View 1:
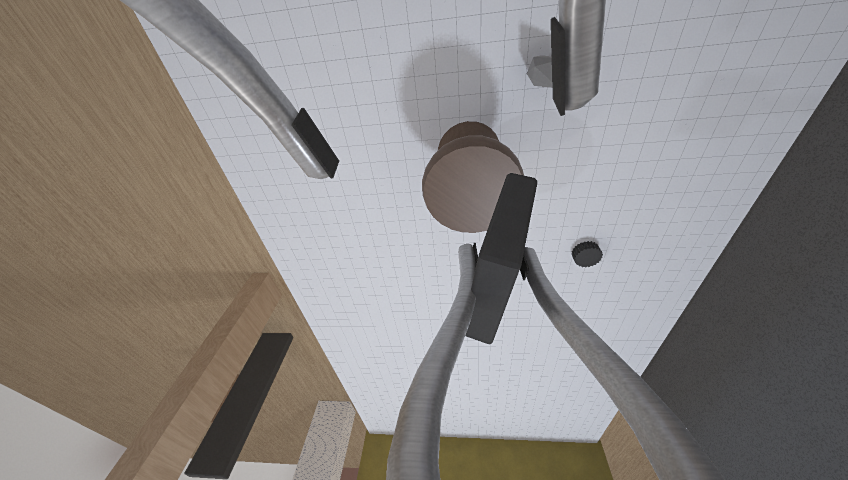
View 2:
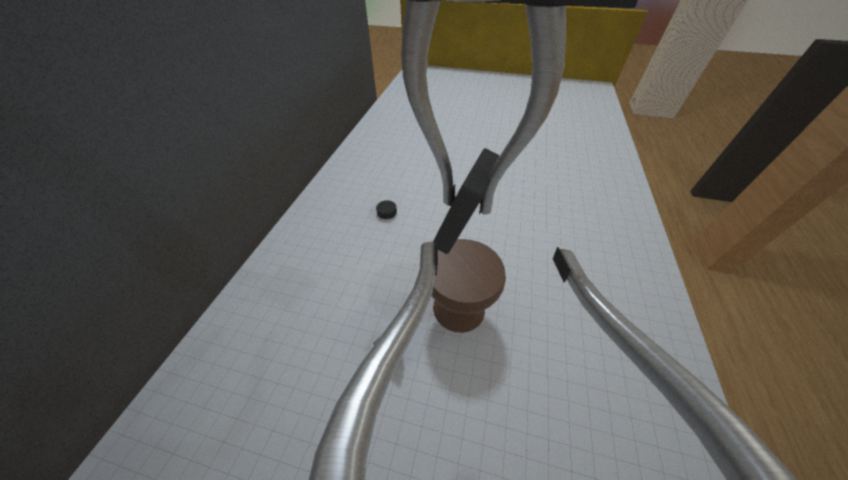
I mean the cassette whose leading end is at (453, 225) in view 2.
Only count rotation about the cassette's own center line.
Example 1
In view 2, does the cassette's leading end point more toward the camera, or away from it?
toward

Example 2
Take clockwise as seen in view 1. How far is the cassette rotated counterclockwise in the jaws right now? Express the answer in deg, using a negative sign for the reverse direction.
-19

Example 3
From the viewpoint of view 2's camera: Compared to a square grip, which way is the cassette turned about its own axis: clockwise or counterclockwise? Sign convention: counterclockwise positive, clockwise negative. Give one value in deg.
-19

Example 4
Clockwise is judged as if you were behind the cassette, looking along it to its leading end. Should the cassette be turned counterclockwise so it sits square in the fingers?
no
